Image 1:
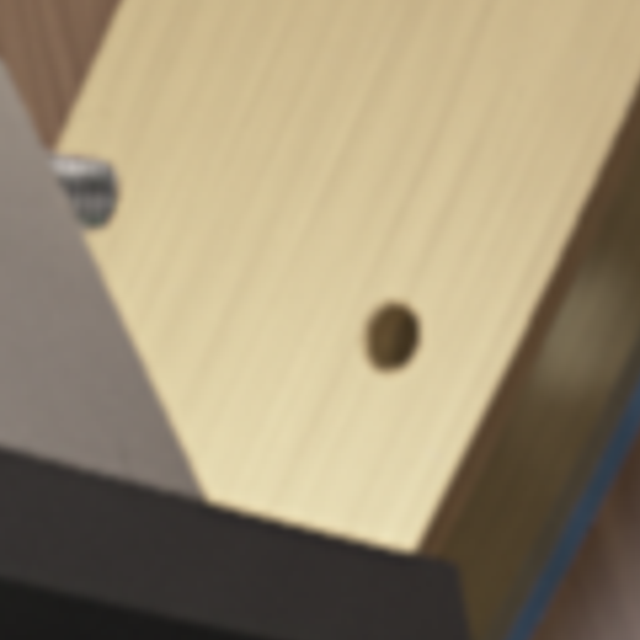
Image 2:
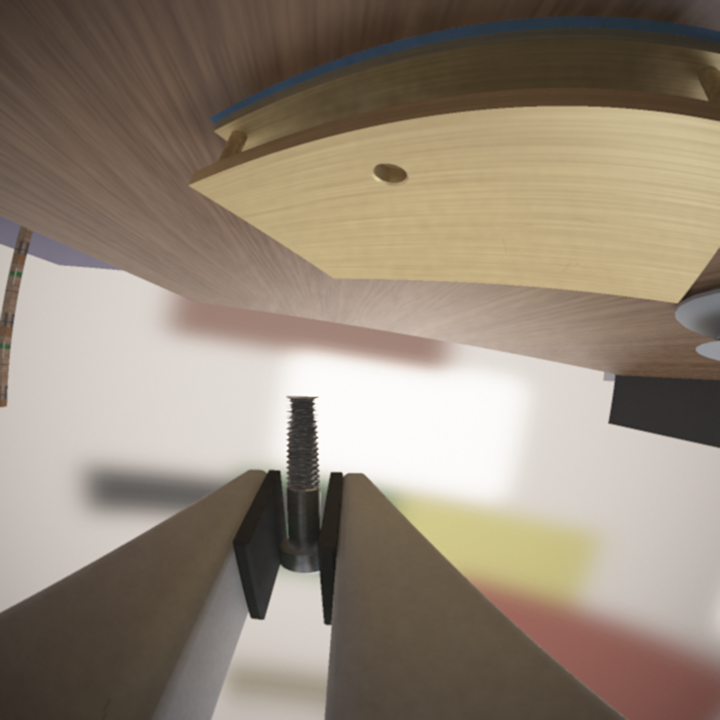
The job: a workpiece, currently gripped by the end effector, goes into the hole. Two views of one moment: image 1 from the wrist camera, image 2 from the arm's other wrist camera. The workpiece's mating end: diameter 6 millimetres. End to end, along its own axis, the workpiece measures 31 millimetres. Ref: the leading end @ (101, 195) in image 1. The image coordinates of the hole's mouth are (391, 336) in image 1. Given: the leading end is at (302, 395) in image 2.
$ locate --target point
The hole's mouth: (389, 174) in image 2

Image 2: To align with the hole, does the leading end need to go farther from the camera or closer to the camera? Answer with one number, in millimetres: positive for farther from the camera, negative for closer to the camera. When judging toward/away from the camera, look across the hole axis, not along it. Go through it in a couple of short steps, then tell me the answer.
Image 2: leading end at (302, 395), hole at (389, 174)
Image 1: leading end at (101, 195), hole at (391, 336)
Let g be the gap along the axis, d the offset away from image 2's camera, and s the offset to the right in image 2
s ≈ -6.3 mm
In image 2 it looks 37.1 mm out along the axis: 0.82 g + 0.57 d + 0.03 s = 37.1
In image 1 it looks -5.0 mm across the axis (down is positive): -0.77 d + 0.64 s = -5.0
Solving: g = 44.6 mm, d = 1.3 mm
Answer: -1.3
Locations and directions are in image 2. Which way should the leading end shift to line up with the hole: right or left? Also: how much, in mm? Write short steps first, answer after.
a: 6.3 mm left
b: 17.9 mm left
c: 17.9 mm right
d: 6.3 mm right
Leading end at (302, 395), hole at (389, 174)
Gap along the axis ≈ 44.7 mm
Pushed straight in, it lands at (357, 171)
Its miss has a component of 31.8 px left
Scale that way ≈ 5.08 px/mm
Offset = 31.8 / 5.08 = 6.3 mm
Answer: d
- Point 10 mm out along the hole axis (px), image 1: (326, 319)
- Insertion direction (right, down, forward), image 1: [0.76, 0.26, 0.59]
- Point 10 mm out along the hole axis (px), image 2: (380, 217)
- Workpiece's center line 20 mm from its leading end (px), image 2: (303, 509)
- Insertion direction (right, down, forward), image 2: [0.21, -0.97, 0.10]
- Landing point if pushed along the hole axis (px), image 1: (435, 292)
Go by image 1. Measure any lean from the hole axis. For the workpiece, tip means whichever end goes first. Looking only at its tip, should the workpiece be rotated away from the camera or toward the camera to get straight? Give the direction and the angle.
Away from the camera, 9°
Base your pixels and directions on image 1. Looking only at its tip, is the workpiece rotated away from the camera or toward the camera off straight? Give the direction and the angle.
Toward the camera, 9°
